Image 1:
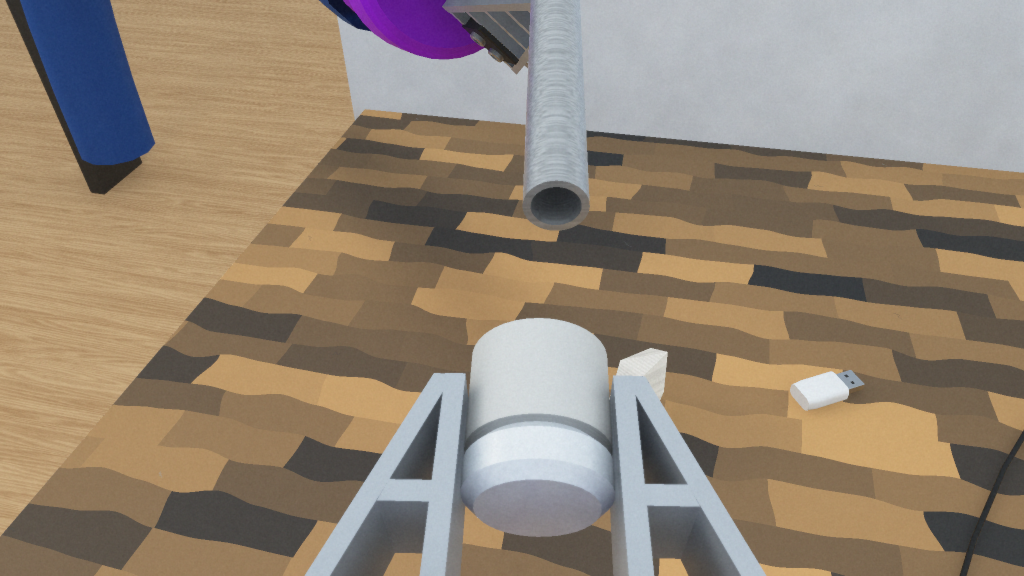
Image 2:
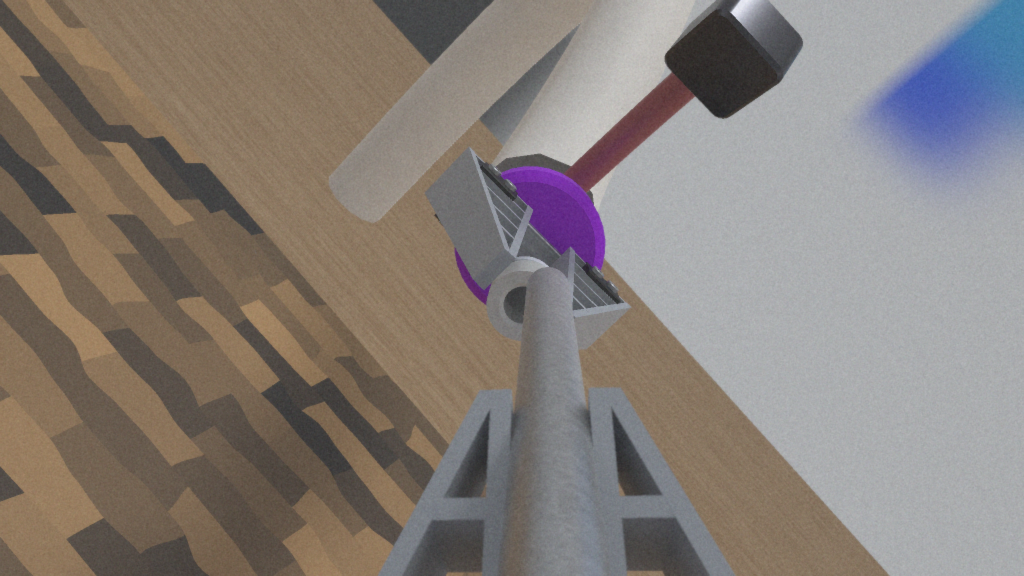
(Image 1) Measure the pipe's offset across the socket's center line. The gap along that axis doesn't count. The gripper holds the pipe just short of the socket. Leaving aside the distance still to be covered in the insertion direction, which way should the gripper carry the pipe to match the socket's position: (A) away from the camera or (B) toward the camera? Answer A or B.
A
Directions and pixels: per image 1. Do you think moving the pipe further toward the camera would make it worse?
Yes
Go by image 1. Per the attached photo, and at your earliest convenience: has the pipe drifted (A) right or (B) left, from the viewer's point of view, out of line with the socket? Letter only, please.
A
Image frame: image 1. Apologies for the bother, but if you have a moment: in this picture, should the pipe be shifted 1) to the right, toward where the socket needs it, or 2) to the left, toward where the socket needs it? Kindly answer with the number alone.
2
